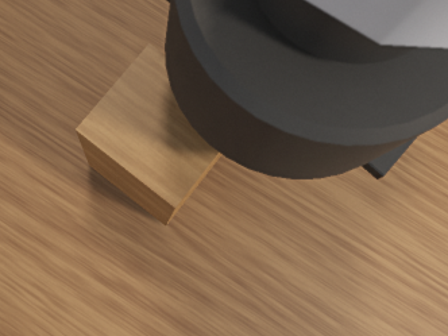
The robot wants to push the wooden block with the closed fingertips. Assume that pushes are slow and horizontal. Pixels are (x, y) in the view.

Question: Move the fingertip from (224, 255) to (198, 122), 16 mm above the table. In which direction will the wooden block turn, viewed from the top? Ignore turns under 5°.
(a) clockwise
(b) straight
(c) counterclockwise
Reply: c
